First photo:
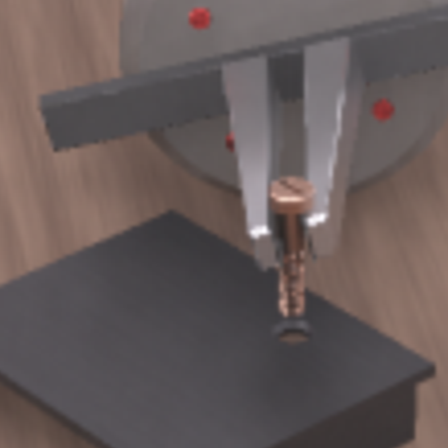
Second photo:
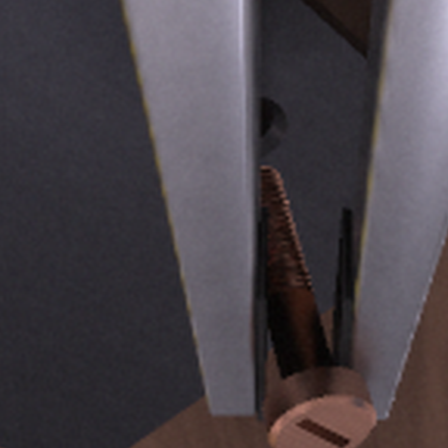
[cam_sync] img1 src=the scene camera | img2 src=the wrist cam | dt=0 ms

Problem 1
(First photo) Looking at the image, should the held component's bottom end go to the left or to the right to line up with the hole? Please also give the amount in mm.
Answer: 0.0 mm
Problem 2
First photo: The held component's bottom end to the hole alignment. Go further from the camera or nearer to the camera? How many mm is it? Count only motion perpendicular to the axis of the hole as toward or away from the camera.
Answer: 1.1 mm further
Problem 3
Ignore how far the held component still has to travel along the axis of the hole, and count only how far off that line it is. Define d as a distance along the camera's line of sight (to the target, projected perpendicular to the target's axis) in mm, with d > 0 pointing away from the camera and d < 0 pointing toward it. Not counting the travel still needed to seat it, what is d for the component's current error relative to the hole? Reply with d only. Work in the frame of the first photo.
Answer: -1.1
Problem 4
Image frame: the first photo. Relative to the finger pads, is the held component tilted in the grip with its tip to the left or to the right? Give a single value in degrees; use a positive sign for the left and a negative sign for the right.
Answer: 13
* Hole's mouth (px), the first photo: (293, 331)
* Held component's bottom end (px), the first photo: (293, 310)
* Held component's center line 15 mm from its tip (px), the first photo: (292, 248)
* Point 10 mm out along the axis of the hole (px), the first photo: (292, 290)
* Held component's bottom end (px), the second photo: (256, 182)
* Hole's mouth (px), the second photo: (243, 130)
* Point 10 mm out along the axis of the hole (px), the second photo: (264, 206)
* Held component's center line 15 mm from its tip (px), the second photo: (289, 304)
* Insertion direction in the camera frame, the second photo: [-0.22, -0.86, 0.46]
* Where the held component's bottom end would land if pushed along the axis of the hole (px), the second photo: (244, 138)
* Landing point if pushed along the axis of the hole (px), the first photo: (293, 334)
